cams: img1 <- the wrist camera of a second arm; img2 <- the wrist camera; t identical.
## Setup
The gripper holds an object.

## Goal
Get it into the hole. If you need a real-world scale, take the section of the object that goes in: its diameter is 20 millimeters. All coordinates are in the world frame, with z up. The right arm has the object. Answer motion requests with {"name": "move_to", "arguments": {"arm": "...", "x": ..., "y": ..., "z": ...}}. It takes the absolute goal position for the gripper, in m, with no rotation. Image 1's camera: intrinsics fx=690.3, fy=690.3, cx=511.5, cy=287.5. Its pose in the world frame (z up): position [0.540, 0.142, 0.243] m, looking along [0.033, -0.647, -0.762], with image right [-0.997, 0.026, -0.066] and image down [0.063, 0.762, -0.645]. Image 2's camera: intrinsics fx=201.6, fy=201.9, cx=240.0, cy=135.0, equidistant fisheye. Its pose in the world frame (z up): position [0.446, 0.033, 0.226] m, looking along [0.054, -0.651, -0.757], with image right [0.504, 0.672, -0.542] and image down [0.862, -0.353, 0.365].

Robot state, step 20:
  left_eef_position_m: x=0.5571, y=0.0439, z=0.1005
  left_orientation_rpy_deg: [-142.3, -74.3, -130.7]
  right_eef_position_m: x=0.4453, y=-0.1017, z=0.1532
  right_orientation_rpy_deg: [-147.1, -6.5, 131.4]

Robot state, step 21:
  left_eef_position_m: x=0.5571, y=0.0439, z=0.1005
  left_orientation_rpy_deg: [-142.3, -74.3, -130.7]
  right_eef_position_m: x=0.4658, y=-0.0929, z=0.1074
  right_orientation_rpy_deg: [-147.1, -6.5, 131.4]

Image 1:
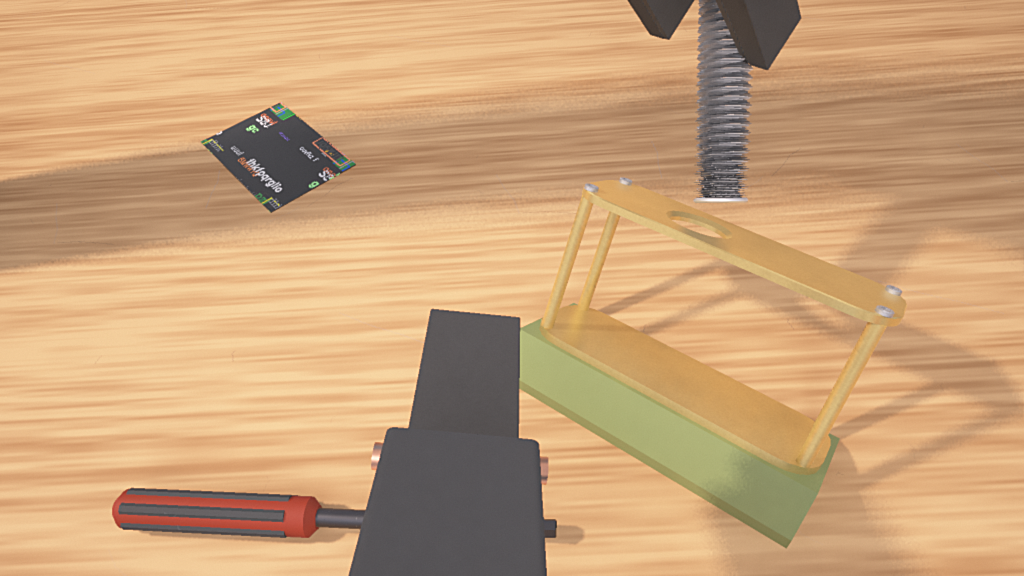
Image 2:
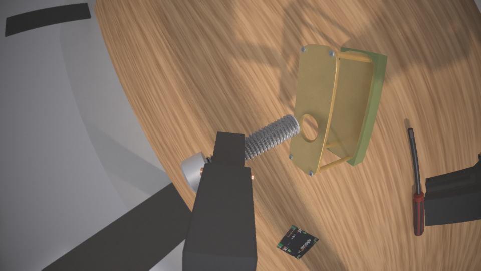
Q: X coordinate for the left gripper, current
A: 0.5571

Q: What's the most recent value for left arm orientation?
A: [-142.3, -74.3, -130.7]

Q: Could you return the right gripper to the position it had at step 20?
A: {"name": "move_to", "arguments": {"arm": "right", "x": 0.4453, "y": -0.1017, "z": 0.1532}}
